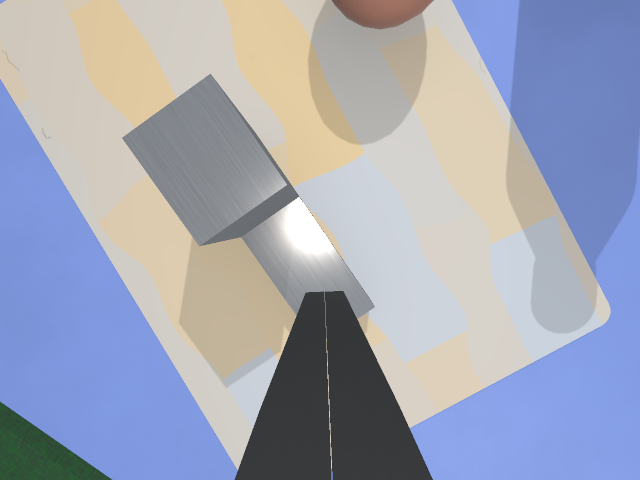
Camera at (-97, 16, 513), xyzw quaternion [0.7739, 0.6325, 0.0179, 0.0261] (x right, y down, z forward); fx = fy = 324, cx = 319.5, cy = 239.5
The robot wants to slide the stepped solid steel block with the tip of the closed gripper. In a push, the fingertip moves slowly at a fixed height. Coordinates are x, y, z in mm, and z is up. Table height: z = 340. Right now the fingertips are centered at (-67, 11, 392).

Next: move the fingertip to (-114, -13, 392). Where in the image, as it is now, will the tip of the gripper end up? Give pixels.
(235, 189)

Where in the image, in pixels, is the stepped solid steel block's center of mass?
(256, 203)

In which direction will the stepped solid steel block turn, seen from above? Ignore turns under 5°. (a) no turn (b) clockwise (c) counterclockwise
a

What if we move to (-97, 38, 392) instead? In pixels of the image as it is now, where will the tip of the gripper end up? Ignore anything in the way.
(379, 207)
